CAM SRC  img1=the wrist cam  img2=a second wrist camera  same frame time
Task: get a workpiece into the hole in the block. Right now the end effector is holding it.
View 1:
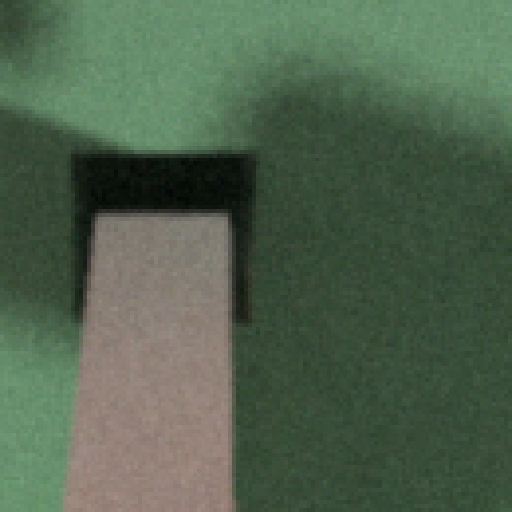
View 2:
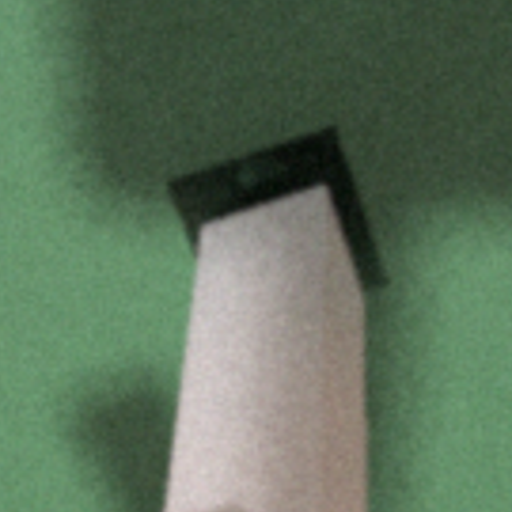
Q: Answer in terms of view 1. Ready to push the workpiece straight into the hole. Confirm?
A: Yes. It's lined up and straight, so push it straight in.
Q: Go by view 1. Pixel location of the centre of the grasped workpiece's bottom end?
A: [161, 276]
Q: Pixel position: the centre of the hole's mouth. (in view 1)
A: [162, 239]
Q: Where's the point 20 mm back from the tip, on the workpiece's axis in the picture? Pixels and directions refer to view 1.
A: [157, 363]
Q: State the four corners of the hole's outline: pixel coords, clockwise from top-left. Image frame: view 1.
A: [71, 151], [257, 151], [249, 323], [73, 323]
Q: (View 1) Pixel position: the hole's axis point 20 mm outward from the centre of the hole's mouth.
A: [160, 320]
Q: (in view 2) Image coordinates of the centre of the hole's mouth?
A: [278, 234]
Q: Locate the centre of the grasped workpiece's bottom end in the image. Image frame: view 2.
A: [283, 262]
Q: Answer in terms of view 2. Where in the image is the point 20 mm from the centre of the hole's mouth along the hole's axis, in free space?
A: [271, 317]
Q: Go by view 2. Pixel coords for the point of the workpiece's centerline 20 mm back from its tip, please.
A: [278, 351]
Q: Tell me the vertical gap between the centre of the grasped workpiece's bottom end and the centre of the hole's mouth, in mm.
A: 8
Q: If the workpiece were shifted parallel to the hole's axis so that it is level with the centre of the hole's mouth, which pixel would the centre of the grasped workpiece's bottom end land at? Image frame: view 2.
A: [286, 231]
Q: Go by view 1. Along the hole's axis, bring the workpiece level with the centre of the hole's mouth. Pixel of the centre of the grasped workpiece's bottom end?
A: [162, 247]
